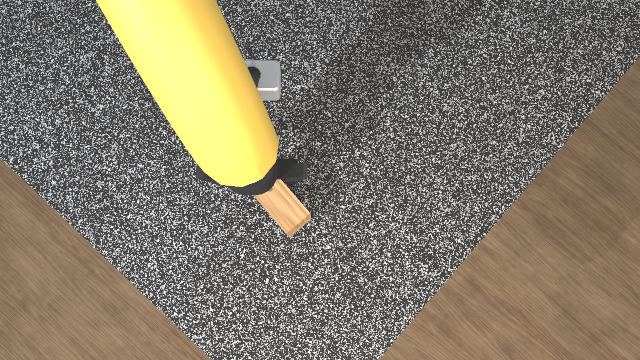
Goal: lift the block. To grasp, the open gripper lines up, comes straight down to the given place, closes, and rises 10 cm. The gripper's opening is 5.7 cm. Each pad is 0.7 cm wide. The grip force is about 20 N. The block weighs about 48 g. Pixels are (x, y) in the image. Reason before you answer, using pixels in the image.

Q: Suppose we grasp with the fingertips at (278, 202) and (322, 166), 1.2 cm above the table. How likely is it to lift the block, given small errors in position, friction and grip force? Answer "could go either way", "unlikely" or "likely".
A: Way in: a finger hits the block at (277, 201).
Answer: unlikely
